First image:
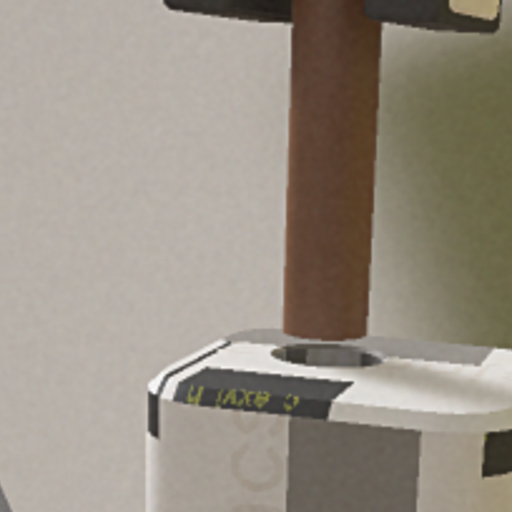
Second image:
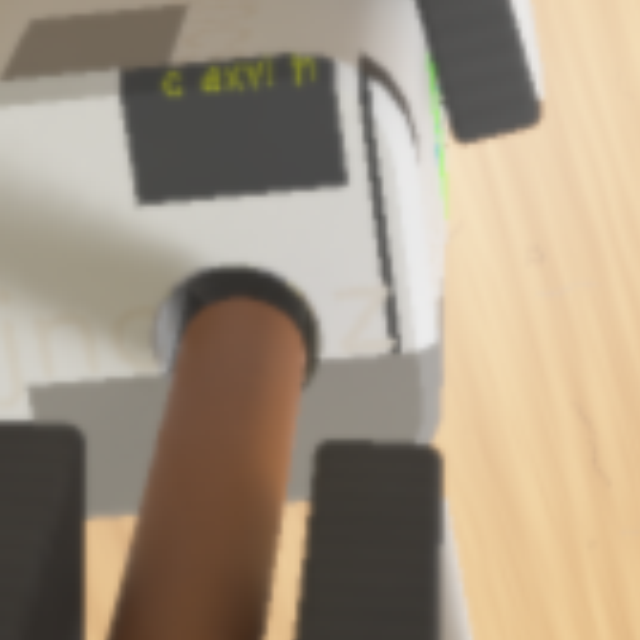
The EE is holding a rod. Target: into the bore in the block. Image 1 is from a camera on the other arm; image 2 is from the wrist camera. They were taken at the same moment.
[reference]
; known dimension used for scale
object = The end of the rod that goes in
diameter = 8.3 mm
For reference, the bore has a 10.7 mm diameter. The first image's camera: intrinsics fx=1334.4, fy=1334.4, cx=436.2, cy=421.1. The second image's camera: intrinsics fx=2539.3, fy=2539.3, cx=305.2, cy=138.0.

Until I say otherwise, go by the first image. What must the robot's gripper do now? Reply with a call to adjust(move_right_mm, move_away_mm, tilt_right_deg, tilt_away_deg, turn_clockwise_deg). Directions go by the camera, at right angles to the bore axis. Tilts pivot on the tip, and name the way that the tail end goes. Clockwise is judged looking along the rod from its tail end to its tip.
adjust(0.5, -0.3, 0, 0, 0)
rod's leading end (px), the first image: (324, 332)
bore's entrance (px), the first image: (329, 355)
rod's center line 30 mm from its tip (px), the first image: (337, 11)
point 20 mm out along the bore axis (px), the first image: (338, 147)
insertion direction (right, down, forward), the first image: [-0.06, 0.97, 0.25]
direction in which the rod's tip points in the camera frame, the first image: [-0.06, 0.96, 0.26]
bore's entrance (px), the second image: (236, 340)
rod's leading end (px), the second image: (242, 356)
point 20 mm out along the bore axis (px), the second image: (208, 482)
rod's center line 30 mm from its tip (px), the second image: (197, 586)
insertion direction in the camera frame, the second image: [0.06, -0.35, 0.94]
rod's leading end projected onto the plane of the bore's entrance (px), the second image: (245, 342)
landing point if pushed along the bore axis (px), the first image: (324, 354)
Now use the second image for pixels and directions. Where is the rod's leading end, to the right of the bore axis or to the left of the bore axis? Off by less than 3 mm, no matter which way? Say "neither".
neither
